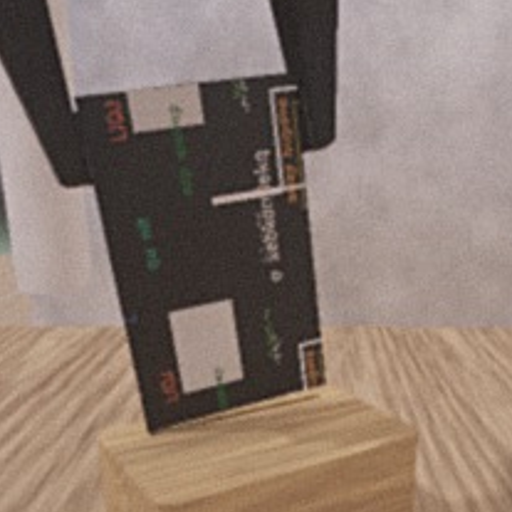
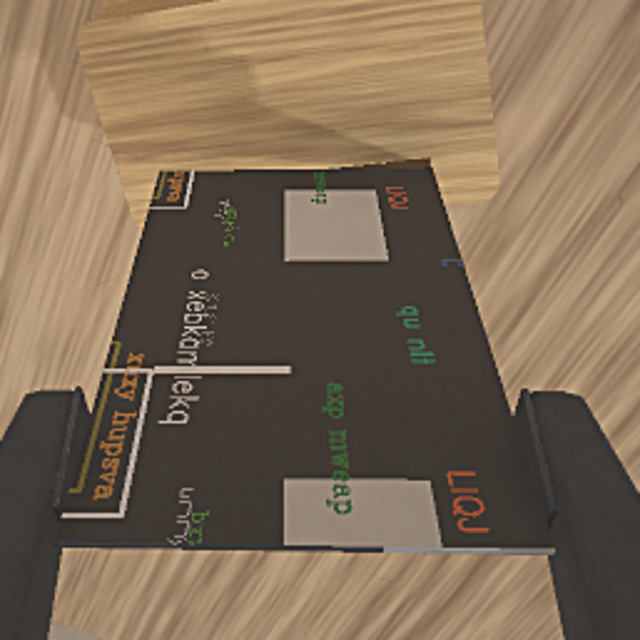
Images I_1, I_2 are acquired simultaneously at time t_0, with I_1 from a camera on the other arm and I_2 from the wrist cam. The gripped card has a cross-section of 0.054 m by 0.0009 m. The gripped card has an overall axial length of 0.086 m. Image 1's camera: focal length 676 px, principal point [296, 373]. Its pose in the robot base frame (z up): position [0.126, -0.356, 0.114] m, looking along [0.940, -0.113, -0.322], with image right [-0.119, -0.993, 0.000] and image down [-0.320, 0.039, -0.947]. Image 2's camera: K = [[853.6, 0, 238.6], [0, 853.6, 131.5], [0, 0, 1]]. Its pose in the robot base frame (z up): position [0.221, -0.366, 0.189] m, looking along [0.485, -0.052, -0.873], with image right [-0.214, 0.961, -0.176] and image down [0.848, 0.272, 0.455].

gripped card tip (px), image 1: [240, 407]
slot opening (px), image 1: [240, 413]
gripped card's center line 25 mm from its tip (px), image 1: [227, 325]
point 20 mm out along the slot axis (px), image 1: [238, 348]
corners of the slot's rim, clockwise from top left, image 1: [147, 432], [316, 394], [321, 396], [151, 435]
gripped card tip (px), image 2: [294, 170]
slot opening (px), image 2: [291, 179]
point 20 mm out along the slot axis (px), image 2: [277, 234]
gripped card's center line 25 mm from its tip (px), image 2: [295, 239]
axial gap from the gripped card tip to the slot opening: 3.6 mm
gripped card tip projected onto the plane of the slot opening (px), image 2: [296, 161]
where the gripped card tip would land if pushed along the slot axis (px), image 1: [240, 418]
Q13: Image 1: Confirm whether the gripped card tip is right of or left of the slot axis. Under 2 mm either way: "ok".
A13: ok
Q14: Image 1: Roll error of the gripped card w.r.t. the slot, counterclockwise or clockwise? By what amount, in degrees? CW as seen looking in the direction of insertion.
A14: clockwise, 10°
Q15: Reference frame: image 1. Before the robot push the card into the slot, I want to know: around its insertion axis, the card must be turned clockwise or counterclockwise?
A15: Counterclockwise
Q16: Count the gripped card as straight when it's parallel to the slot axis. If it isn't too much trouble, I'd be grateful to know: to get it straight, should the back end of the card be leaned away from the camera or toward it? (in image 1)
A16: Away
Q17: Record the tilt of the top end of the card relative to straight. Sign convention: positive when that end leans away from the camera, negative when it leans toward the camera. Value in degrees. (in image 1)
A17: -3°
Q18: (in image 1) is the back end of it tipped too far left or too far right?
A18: left
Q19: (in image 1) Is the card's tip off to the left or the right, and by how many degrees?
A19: The right, 7°
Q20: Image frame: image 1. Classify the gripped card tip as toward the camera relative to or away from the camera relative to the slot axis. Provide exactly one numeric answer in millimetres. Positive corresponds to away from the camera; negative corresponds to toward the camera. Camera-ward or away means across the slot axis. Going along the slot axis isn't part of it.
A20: -4.3
